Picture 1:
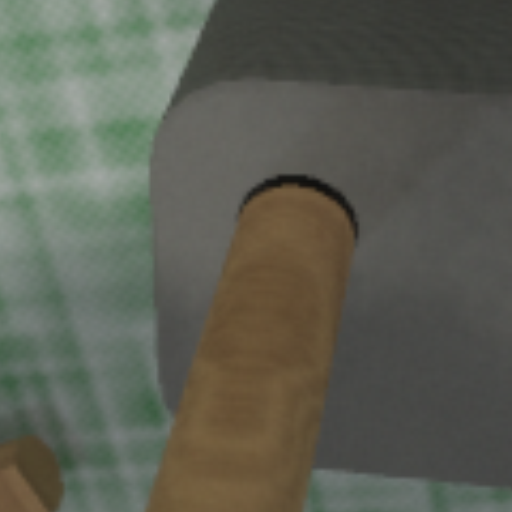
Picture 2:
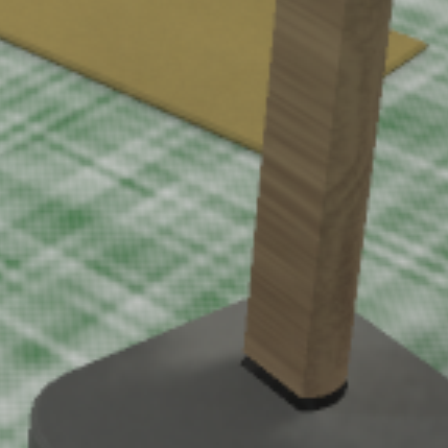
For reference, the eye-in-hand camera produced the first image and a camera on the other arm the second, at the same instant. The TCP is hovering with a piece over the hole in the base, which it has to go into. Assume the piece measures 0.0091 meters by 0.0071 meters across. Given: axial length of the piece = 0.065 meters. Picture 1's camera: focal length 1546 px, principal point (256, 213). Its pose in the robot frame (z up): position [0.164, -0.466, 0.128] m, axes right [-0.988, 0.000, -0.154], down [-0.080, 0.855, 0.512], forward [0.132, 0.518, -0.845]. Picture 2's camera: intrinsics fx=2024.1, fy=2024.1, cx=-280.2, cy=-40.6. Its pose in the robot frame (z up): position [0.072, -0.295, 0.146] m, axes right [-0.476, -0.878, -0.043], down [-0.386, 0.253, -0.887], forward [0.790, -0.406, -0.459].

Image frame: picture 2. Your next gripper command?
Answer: It's lined up and straight, so slide it straight in.
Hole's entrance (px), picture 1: (297, 227)
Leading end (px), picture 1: (295, 238)
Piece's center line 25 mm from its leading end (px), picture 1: (241, 449)
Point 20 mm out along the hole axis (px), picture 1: (256, 385)
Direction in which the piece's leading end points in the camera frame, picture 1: [0.16, -0.51, 0.84]
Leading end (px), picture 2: (294, 364)
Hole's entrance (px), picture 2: (292, 377)
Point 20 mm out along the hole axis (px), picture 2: (313, 190)
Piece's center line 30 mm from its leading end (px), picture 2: (325, 74)
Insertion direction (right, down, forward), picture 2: [0.04, 0.89, 0.46]
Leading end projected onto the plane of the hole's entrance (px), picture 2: (292, 377)
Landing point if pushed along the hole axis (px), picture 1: (297, 228)
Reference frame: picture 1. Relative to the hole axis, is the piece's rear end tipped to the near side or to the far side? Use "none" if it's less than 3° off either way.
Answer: none
